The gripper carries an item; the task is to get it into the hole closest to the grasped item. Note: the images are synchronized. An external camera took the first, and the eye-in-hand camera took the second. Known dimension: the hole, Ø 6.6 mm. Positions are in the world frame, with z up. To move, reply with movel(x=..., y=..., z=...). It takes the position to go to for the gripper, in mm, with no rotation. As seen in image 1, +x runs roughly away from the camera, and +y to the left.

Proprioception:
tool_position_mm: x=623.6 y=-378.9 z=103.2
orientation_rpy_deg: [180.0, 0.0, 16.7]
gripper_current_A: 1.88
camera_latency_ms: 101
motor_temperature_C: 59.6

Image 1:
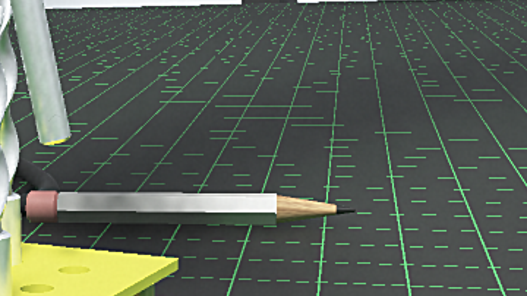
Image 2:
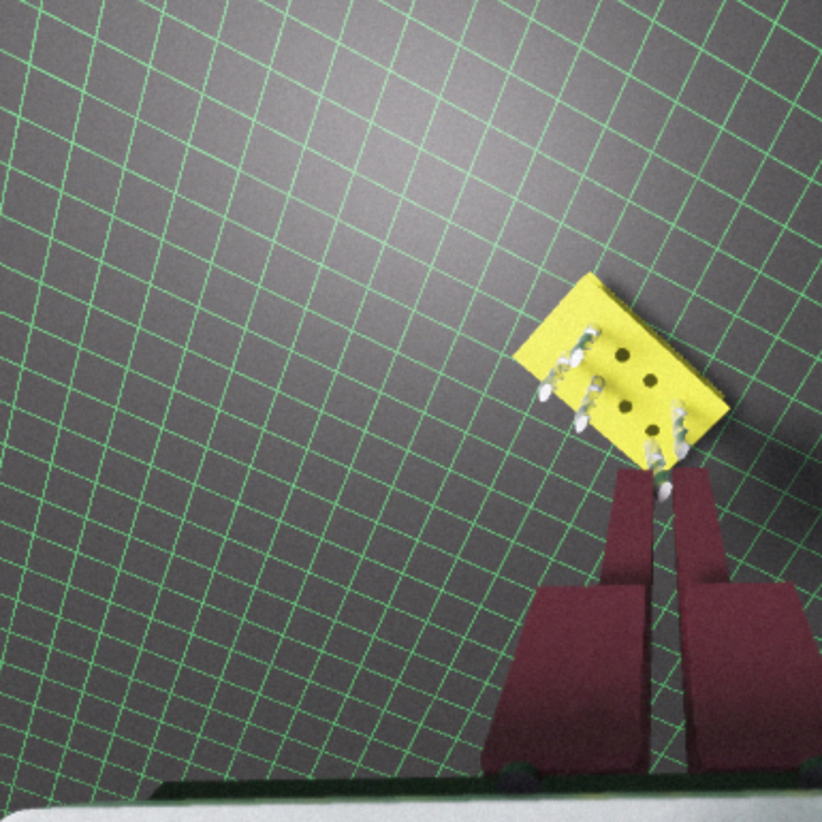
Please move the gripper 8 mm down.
movel(x=623.6, y=-378.9, z=95.2)

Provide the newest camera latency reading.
101 ms

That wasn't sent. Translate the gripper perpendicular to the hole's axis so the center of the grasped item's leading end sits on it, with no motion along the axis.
movel(x=624.6, y=-382.2, z=103.2)
